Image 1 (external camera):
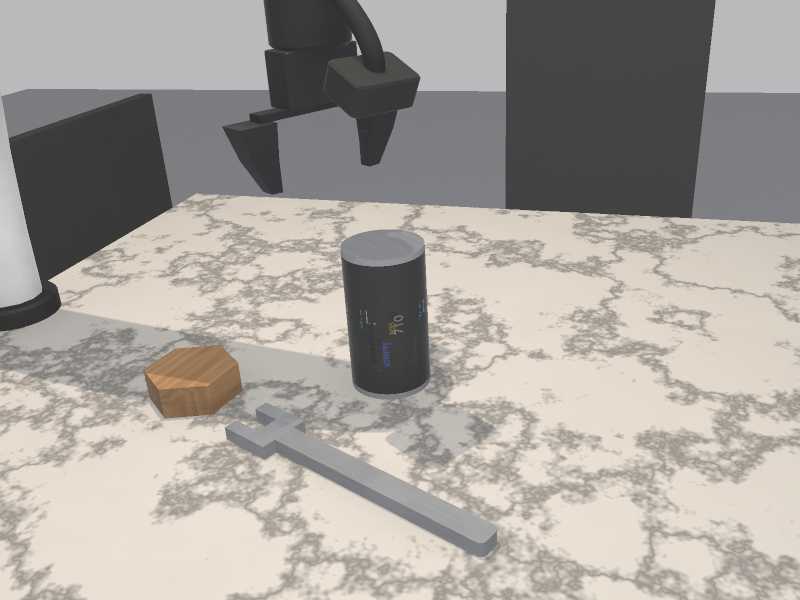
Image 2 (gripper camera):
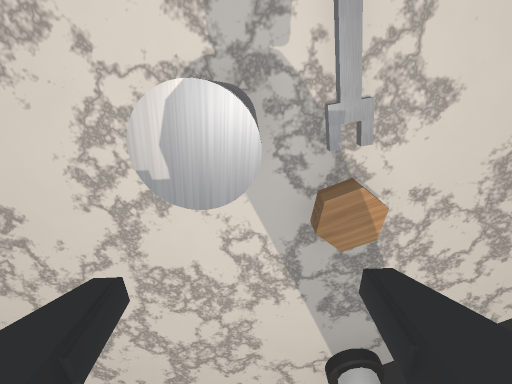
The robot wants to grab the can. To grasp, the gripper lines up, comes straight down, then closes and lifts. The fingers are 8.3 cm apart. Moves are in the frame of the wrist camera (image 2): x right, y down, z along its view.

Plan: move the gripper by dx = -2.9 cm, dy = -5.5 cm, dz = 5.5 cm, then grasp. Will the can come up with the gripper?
Yes.

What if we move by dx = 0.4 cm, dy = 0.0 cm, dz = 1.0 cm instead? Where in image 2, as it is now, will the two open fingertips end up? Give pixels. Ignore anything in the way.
(150, 277) and (358, 270)

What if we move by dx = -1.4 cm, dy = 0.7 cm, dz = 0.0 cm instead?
(87, 307) and (321, 299)

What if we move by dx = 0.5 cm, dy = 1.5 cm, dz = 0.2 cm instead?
(145, 326) and (371, 318)

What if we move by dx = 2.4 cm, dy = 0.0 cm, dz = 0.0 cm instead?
(193, 288) and (426, 280)

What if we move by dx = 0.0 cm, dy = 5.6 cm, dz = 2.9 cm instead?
(159, 381) and (333, 375)

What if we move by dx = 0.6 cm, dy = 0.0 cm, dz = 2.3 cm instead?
(167, 268) and (352, 261)
